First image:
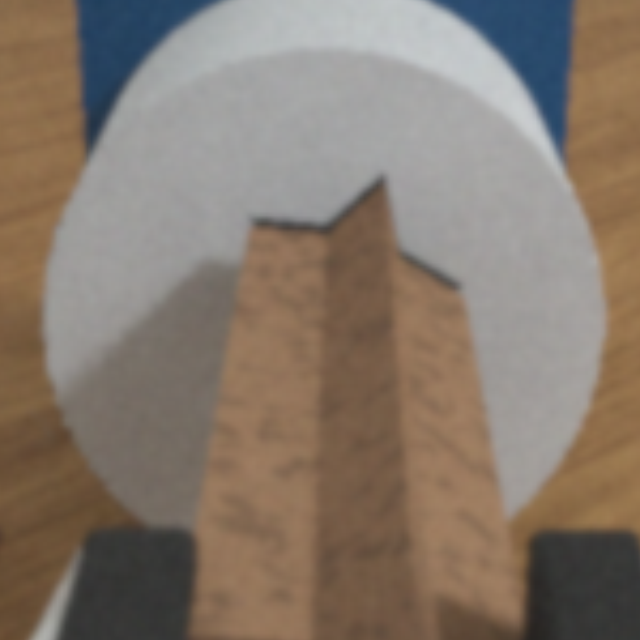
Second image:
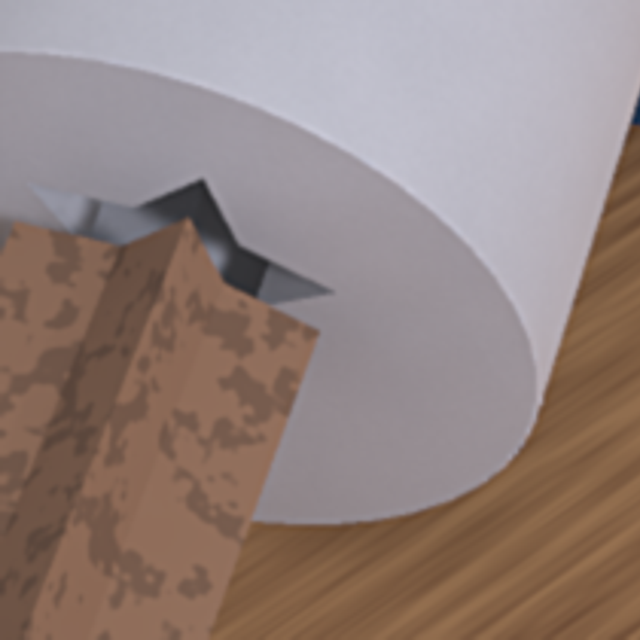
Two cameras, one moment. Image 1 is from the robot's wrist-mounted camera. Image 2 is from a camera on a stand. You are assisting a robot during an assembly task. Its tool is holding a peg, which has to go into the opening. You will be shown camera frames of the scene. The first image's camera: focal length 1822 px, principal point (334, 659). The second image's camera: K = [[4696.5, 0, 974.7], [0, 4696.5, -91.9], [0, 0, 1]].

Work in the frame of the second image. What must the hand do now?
It's lined up and straight, so push it straight in.
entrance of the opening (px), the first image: (346, 286)
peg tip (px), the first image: (346, 296)
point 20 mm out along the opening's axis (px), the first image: (346, 328)
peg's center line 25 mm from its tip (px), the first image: (346, 352)
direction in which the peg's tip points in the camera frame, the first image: [0.01, -0.48, 0.88]
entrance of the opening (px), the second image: (173, 264)
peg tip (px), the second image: (159, 301)
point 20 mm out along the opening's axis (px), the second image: (113, 422)
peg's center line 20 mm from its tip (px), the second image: (97, 461)
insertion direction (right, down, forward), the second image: [0.20, -0.76, 0.62]
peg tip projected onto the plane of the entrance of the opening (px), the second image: (174, 264)
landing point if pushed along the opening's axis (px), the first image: (346, 286)
